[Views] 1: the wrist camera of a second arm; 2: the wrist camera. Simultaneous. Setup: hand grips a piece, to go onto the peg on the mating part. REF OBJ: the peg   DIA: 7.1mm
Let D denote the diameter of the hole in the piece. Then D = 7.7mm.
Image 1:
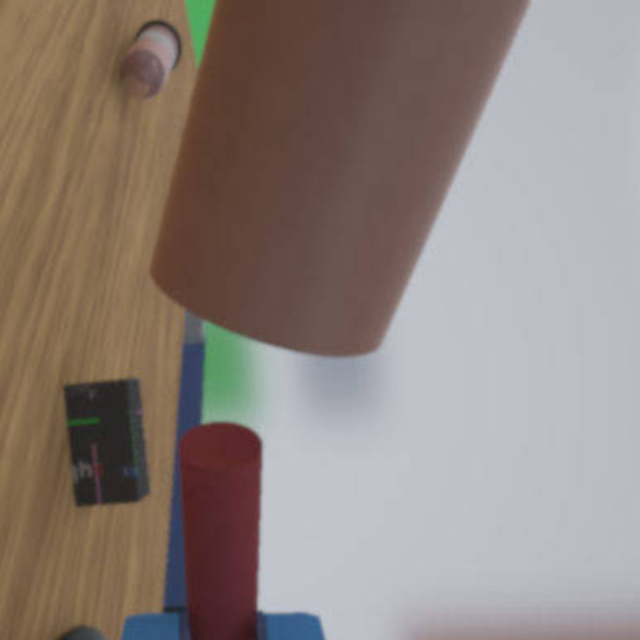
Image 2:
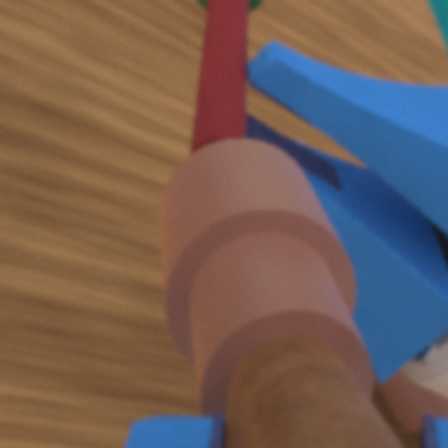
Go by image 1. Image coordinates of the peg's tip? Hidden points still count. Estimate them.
(220, 444)

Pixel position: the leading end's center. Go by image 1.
(265, 303)

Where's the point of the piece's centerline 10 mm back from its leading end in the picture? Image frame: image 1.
(313, 163)

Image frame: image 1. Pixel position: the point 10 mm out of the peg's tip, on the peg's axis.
(219, 338)

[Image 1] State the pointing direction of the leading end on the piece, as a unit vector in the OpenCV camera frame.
[-0.28, 0.86, 0.43]

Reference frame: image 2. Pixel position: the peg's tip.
(217, 161)

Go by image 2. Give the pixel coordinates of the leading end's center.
(237, 211)

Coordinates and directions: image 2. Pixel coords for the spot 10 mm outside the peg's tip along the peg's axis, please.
(213, 208)

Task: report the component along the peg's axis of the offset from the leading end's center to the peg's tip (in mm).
13

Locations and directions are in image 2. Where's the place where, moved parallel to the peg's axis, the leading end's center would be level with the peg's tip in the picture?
(239, 148)

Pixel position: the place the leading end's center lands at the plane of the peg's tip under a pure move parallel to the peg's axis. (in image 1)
(261, 450)

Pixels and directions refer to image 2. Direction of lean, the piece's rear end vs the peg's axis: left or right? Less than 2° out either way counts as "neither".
right

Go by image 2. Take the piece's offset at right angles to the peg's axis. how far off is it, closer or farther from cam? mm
closer, 2 mm

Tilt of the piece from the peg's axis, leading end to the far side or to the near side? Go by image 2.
far side

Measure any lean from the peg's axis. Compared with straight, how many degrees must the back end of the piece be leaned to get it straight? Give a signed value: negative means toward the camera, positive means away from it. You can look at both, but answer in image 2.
+16°

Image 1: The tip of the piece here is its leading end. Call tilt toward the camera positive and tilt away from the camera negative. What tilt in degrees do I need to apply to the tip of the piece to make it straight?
-5°

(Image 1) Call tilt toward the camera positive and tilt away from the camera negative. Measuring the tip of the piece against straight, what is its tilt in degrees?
+5°
